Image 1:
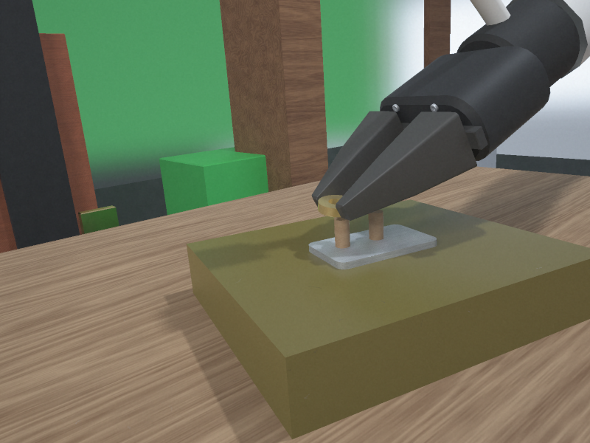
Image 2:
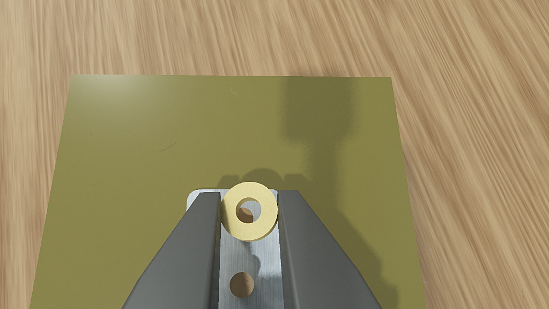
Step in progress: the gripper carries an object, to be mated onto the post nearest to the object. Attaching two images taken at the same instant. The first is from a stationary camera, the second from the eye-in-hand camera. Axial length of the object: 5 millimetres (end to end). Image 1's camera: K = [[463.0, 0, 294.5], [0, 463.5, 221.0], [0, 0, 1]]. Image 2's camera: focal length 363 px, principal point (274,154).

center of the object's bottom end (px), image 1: (336,210)
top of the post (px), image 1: (341,218)
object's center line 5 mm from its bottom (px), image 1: (336,202)
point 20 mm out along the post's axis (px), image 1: (340,184)
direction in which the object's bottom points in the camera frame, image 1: [0.00, 0.91, 0.41]
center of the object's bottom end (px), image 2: (250,212)
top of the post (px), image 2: (241,218)
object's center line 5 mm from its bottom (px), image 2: (248,210)
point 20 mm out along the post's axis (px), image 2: (240,208)
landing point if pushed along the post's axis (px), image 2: (250,215)
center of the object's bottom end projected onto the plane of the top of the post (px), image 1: (336,217)

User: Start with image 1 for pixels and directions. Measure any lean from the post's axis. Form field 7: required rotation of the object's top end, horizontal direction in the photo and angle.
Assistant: Left, 4.6°

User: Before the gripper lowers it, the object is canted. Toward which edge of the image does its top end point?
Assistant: Right

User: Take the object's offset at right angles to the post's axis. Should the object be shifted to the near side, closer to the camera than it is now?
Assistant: Yes

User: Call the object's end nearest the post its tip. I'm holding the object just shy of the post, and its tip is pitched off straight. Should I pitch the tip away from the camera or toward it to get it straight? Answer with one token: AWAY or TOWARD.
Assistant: TOWARD

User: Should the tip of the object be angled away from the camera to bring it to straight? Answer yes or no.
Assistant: no
